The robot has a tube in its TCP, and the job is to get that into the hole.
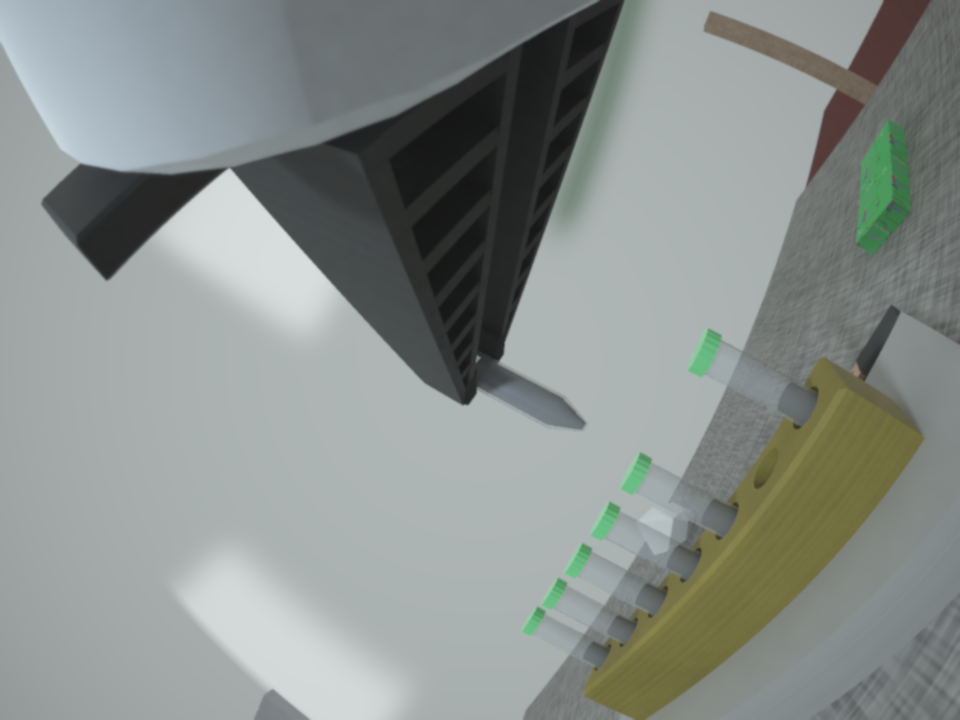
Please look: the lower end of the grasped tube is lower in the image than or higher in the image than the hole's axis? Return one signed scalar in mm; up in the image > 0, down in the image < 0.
-16.1

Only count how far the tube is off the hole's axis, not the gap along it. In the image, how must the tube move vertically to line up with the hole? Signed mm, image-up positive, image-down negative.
+16.1 mm

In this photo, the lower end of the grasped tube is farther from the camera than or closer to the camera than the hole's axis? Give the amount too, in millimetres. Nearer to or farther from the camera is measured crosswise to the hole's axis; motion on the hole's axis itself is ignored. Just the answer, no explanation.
Closer, 6.0 mm

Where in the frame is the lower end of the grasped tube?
(586, 427)

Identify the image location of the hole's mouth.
(765, 468)

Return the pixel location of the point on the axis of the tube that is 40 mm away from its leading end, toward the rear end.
(484, 373)

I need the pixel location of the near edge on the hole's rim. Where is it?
(773, 471)

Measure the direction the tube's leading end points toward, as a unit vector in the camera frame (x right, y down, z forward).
[0.85, 0.44, -0.29]

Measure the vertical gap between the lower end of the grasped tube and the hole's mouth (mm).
64.8 mm

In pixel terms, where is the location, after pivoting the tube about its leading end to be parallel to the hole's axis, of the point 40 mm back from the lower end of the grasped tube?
(484, 373)

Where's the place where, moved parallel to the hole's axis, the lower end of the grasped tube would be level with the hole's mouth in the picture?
(749, 513)
